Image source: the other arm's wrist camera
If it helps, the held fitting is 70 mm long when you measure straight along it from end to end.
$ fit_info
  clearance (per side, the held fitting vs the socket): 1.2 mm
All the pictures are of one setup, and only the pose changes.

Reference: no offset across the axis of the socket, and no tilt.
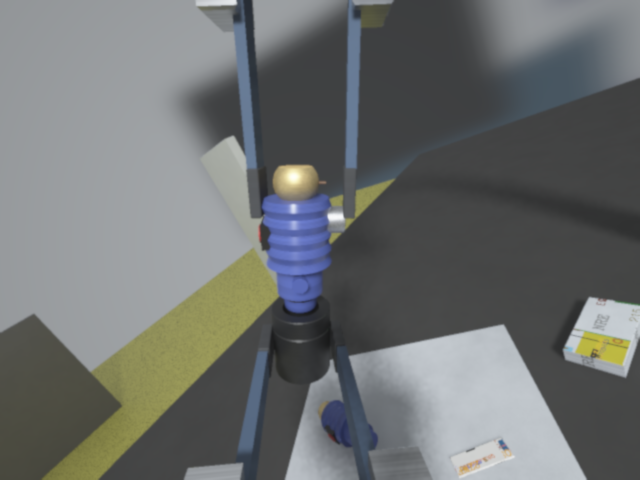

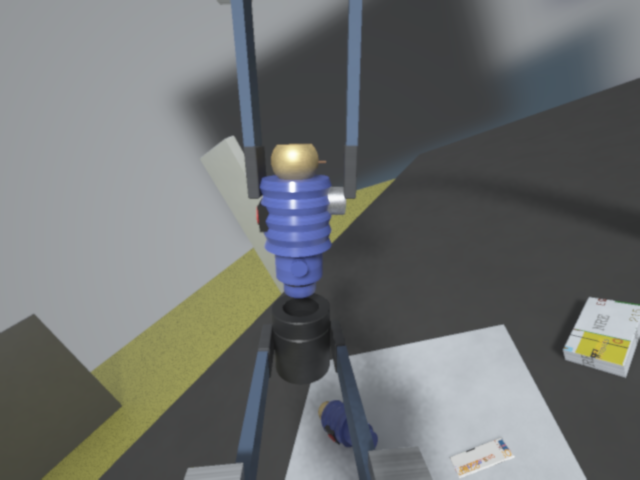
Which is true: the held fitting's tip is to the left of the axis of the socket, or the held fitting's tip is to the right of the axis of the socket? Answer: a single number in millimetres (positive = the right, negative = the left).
-0.1
